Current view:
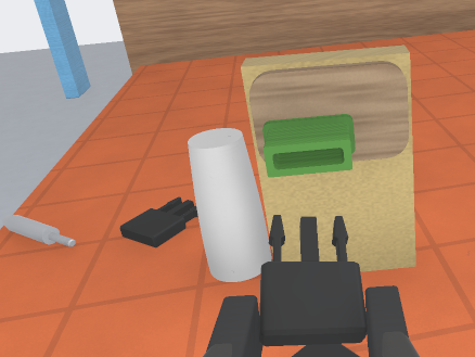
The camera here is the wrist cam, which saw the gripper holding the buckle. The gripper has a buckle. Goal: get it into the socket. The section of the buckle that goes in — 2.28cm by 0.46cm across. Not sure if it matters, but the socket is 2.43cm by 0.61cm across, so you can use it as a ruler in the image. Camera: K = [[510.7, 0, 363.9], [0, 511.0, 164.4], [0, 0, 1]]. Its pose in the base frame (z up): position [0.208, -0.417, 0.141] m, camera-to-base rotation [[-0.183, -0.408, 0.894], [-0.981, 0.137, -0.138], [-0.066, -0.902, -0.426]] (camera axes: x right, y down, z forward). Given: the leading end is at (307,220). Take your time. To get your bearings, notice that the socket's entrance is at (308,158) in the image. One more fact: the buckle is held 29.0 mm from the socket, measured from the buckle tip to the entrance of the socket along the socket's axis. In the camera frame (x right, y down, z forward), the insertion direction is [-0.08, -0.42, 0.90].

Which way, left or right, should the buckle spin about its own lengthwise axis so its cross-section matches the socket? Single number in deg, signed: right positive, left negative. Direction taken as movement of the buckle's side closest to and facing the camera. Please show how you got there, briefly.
Across its leading end, its midline runs from (272,219) to (341,220)
Matched to the socket, that would run from (273,224) to (341,216)
So it's rolled about 12° right
Answer: -12

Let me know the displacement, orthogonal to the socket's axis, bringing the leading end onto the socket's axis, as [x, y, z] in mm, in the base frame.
[0.0, -0.4, 7.1]

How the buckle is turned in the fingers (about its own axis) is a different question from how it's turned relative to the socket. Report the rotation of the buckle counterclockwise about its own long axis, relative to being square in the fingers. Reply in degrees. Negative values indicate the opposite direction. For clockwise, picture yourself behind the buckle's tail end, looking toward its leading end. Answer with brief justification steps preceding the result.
Across its leading end, its midline runs from (272,219) to (341,220)
Square in the fingers, that would run from (273,223) to (342,216)
So it's rolled about 10° clockwise
Answer: -10

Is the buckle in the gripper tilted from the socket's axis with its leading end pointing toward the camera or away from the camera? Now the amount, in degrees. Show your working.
Leading end at (307,220)
30 mm back along its center line: (312,311)
If it were straight, that would be at (304,283)
The difference has a component of 33.0 px away from the camera
At about 3.18 px/mm, that's 33.0 / 3.18 = 10.4 mm
Its tail end leans asin(10.4 / 30) = 20° that way, so its leading end points toward the camera
Answer: Toward, 20°

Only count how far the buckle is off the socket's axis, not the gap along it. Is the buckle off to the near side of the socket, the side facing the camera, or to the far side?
far

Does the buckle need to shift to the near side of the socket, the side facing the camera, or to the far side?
near

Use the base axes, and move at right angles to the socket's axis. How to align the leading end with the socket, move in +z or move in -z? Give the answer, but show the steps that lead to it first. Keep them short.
Move right ≈ -0.7 mm, along [-0.11, -0.98, -0.16]
Move away from the camera ≈ -7.1 mm, along [0.02, 0.16, -0.99]
z: -0.7 × -0.16 + -7.1 × -0.99 = 7.1 mm
Answer: +z

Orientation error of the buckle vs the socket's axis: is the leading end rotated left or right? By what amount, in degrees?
Left, 5°

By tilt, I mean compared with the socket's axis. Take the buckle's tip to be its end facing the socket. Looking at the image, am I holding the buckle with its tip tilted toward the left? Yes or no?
Yes

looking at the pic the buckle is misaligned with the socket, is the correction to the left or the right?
to the left

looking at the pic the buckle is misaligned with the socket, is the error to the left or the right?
to the right
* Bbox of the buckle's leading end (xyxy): [272, 214, 342, 225]
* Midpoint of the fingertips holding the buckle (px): (313,317)
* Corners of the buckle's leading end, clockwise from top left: (273,214), (342,215), (340,225), (272,224)
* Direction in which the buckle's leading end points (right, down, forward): [-0.12, -0.71, 0.69]
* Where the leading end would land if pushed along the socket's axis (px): (309,177)
